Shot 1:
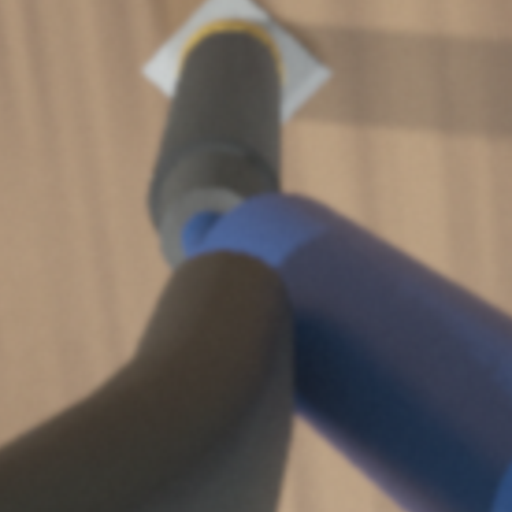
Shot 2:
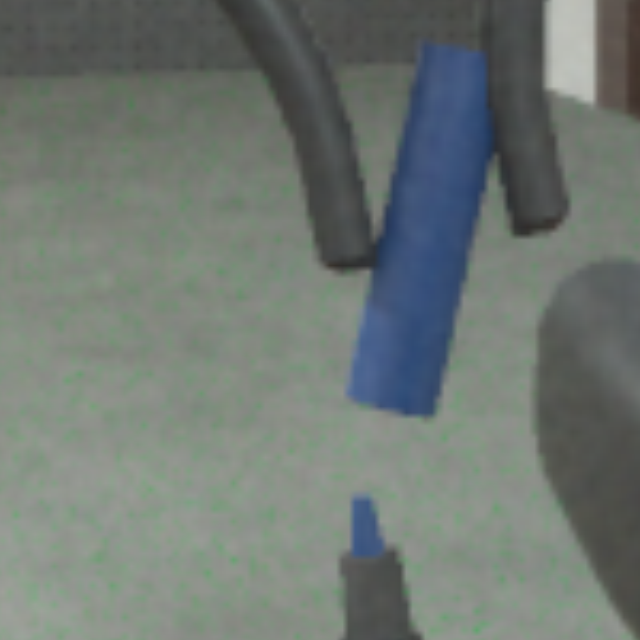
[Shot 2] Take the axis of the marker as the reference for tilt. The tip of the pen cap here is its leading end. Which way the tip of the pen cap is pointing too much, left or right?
It points too much to the left.
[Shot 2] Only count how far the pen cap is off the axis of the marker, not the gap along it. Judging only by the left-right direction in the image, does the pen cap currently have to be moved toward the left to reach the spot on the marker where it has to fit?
Yes
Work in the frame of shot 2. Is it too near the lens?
No
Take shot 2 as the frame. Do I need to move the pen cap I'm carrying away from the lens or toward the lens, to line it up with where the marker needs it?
I need to move it toward the lens.
